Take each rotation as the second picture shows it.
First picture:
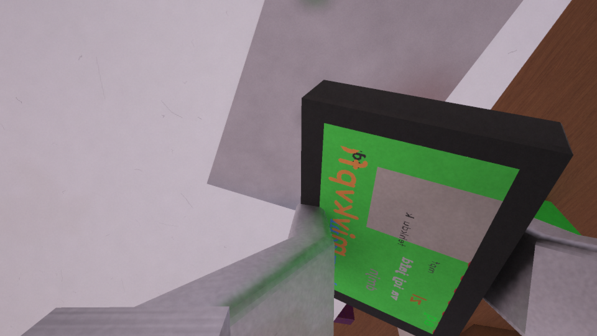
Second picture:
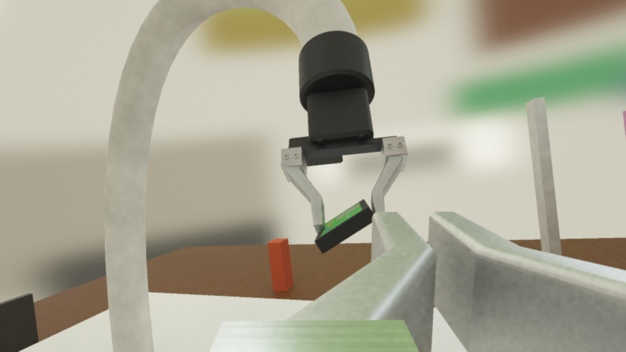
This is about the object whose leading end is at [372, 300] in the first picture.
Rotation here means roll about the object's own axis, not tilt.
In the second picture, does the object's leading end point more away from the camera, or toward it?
toward
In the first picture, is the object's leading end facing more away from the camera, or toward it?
away
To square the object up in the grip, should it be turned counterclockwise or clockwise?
clockwise
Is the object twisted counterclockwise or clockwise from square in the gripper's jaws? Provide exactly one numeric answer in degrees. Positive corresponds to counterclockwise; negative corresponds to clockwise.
28
